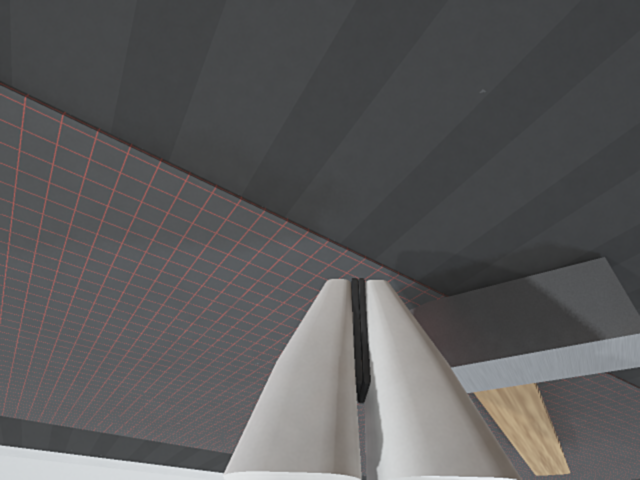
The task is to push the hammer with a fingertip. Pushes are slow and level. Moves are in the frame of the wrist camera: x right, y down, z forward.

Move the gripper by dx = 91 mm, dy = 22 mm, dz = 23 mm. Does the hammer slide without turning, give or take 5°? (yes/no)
no

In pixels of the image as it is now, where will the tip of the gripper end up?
(605, 346)

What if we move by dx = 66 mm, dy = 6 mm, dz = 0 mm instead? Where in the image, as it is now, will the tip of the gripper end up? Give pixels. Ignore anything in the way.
(578, 311)

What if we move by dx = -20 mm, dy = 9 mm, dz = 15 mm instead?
(292, 314)

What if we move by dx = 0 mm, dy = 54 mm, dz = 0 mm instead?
(355, 474)

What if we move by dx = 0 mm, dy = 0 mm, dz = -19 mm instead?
(362, 302)

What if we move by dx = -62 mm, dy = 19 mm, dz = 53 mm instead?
(200, 319)

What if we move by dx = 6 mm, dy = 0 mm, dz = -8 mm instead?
(381, 296)

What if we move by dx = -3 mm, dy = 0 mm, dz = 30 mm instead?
(340, 281)
